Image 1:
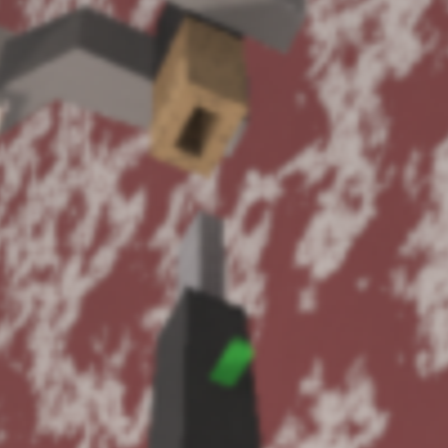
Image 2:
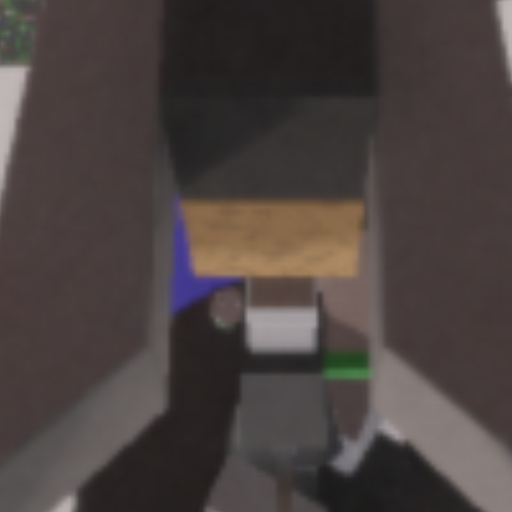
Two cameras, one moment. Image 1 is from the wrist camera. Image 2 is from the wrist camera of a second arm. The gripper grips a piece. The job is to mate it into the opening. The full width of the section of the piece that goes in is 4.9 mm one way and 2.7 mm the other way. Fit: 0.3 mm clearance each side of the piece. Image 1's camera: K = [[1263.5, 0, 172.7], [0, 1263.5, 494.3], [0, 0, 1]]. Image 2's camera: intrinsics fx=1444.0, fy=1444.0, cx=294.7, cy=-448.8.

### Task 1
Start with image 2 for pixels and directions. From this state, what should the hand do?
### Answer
It's lined up and straight, so slide it straight in.

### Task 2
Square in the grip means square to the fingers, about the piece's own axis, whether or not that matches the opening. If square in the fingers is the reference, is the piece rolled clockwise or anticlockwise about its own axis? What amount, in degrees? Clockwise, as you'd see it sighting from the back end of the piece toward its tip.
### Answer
Clockwise, 27 degrees
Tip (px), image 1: (200, 233)
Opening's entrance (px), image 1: (198, 132)
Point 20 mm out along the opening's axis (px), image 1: (199, 244)
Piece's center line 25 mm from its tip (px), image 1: (202, 413)
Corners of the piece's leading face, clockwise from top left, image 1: (198, 208), (224, 218), (201, 257), (176, 248)
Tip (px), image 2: (281, 288)
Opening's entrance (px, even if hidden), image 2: (275, 211)
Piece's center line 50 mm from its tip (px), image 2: (284, 418)
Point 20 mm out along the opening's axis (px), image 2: (278, 293)
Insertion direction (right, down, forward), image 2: [0.00, -0.64, -0.77]
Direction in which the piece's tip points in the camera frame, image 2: [0.00, -0.64, -0.77]
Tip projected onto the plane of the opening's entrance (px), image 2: (279, 211)
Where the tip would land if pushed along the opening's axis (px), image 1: (199, 130)
